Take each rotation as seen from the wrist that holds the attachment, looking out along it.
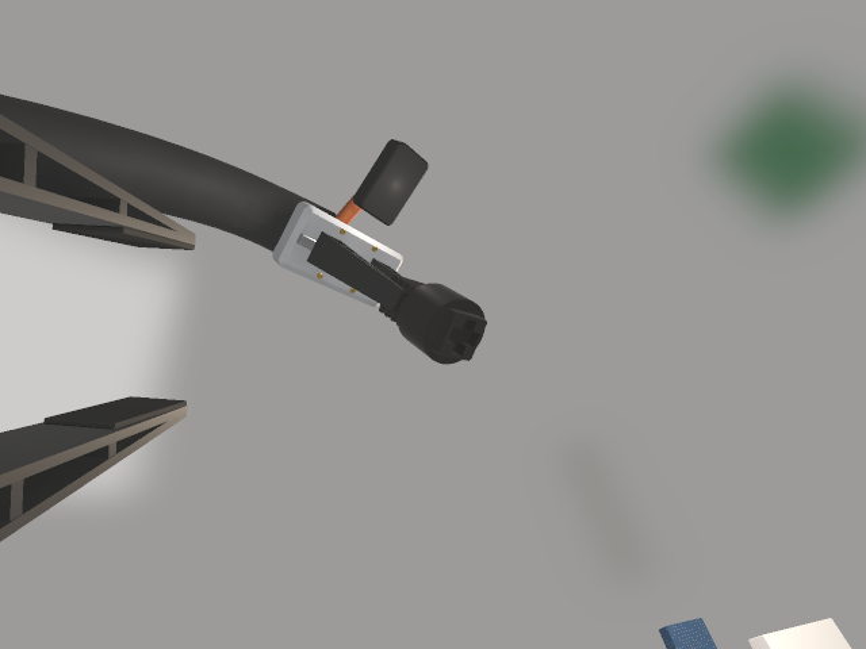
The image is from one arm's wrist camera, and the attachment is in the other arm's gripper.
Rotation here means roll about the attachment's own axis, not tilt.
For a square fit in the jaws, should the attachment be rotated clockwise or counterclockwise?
counterclockwise
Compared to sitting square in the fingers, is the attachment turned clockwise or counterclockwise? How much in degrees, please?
8 degrees clockwise
